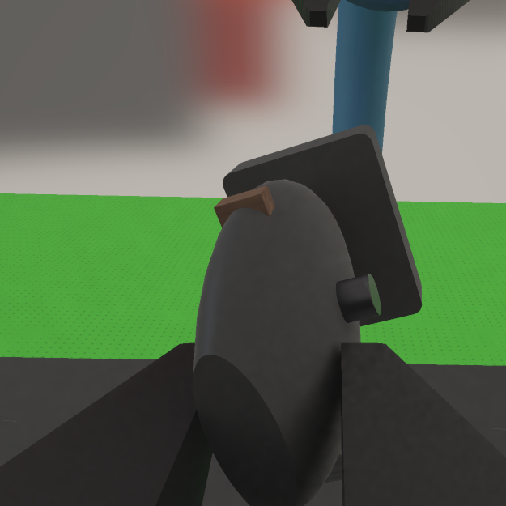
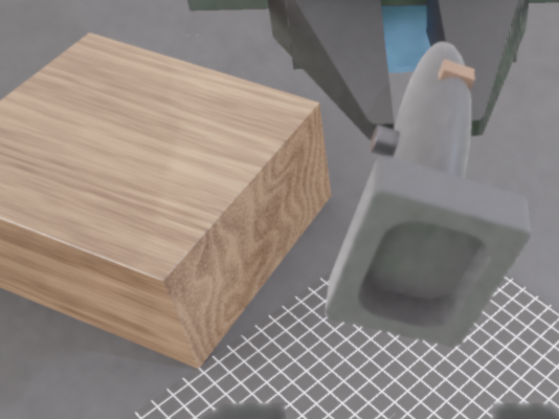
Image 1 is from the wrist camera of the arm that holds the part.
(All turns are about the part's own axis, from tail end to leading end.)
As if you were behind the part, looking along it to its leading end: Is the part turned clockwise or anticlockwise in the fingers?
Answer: Anticlockwise
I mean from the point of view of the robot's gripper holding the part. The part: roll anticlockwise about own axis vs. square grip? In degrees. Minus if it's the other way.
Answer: 18
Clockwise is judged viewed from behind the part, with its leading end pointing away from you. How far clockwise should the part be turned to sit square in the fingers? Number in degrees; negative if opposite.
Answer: 18
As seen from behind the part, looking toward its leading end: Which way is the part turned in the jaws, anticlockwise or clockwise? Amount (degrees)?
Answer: 18° anticlockwise
